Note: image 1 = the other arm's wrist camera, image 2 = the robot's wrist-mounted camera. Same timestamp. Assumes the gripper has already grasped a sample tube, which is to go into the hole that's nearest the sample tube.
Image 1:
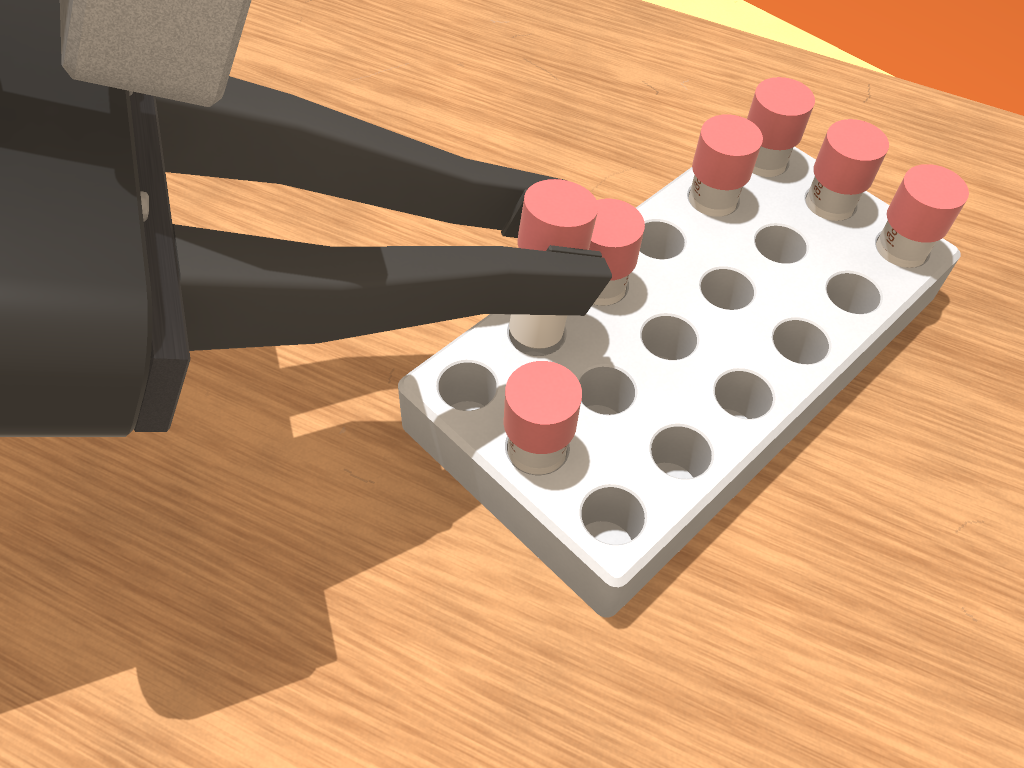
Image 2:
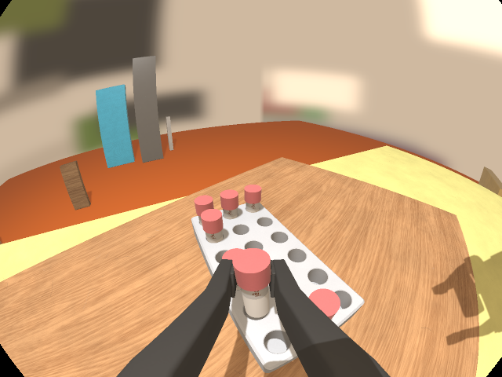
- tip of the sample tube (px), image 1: [535, 330]
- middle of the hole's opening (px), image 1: [536, 332]
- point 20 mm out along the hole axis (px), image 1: [541, 282]
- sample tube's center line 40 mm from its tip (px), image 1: [559, 210]
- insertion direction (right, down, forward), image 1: [-0.04, 0.57, 0.82]
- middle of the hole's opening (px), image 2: [255, 309]
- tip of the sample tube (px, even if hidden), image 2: [257, 308]
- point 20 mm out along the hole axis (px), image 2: [256, 293]
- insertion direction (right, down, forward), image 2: [-0.01, 0.90, 0.43]
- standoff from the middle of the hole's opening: 2 mm
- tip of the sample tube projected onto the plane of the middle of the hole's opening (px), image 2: [257, 310]
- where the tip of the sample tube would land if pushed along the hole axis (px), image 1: [535, 335]
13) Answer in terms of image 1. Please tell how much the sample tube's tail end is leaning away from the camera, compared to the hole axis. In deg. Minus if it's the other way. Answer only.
7
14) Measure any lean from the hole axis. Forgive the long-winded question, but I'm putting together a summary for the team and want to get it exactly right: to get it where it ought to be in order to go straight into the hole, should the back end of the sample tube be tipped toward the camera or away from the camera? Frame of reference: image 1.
Toward
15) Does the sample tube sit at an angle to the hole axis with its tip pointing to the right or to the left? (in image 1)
left
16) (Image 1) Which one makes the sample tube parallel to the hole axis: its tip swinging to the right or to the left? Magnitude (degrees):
right, 4°
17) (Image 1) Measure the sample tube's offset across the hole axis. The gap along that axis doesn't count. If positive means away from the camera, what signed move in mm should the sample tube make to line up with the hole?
+1 mm
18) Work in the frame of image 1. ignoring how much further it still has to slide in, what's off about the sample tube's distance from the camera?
it's too close
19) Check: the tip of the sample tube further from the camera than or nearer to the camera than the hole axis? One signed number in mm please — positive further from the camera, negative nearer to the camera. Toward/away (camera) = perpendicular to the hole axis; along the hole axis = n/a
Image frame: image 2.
-1
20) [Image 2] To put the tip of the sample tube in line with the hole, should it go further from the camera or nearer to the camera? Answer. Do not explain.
further
